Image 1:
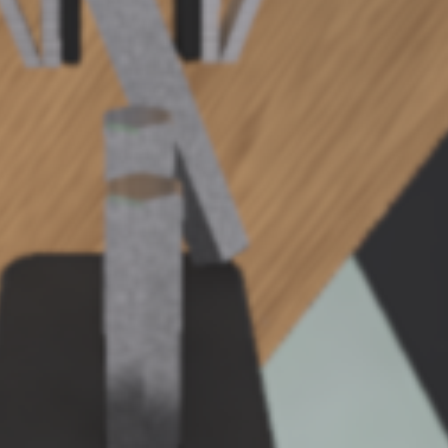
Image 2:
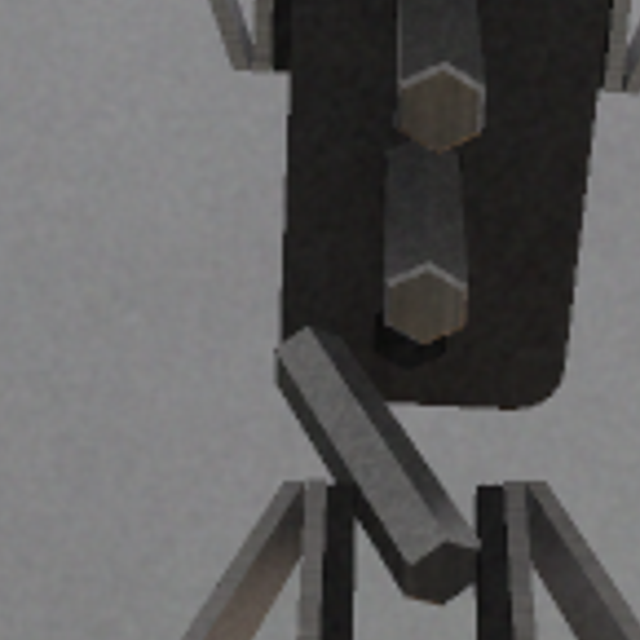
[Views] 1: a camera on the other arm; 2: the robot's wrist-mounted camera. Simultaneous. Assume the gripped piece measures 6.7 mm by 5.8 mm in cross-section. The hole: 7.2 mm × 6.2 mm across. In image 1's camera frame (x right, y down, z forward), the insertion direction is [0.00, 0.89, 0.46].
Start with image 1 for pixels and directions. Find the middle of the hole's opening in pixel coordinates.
(134, 280)
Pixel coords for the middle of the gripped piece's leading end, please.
(221, 251)
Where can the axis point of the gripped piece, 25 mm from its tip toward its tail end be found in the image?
(131, 23)
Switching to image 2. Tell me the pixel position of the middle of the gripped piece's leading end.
(306, 357)
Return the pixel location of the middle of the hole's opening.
(409, 334)
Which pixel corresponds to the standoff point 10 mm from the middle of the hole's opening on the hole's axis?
(410, 394)
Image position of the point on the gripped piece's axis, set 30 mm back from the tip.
(439, 565)
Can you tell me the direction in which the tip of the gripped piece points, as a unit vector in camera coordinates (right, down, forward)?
[-0.36, -0.48, 0.80]
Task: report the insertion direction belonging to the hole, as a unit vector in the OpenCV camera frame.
[0.00, -0.47, 0.88]
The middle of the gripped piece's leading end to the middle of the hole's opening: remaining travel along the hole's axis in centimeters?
0.24 cm
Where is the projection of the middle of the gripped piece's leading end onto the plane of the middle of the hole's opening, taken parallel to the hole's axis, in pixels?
(307, 343)
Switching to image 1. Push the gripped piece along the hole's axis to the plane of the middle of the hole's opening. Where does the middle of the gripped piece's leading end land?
(220, 273)
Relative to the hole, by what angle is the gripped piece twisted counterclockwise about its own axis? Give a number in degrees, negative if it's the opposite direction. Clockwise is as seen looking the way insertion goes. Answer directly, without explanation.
3
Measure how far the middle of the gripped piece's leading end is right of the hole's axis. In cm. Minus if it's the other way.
0.86
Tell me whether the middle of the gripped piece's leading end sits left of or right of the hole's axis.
Right
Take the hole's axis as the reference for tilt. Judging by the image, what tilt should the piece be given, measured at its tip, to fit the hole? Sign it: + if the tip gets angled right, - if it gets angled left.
-21°
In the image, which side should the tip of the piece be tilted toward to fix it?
Left
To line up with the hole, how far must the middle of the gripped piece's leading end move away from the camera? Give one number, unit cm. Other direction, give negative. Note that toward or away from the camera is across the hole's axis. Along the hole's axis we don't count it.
-0.19
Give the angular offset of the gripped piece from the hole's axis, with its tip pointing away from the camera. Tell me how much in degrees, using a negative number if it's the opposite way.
0
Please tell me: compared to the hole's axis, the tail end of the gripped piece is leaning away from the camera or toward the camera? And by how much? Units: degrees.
0 deg
